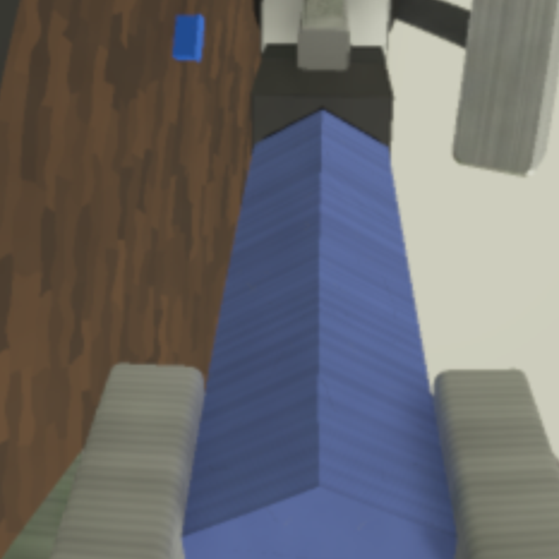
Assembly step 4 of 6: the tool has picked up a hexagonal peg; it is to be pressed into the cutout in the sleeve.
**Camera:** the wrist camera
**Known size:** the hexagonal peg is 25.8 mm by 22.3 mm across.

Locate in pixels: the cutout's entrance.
[320, 170]
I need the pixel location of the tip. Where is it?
[320, 181]
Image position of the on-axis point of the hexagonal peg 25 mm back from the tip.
[319, 255]
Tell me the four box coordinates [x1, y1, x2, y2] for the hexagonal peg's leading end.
[254, 114, 387, 244]
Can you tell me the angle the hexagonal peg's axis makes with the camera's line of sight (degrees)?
25
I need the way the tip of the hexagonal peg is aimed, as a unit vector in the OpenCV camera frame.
[-0.10, -0.41, 0.91]
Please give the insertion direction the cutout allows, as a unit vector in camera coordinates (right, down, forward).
[-0.10, -0.40, 0.91]
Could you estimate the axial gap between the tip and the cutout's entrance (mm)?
20.2
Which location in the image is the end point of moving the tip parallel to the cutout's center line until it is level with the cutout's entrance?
[321, 138]
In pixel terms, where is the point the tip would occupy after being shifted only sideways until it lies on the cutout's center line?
[319, 216]
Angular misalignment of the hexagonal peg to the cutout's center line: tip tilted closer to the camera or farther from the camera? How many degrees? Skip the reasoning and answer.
1 deg closer
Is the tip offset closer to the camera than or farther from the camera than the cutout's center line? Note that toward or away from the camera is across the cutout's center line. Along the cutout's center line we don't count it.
closer
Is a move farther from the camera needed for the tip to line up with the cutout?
yes
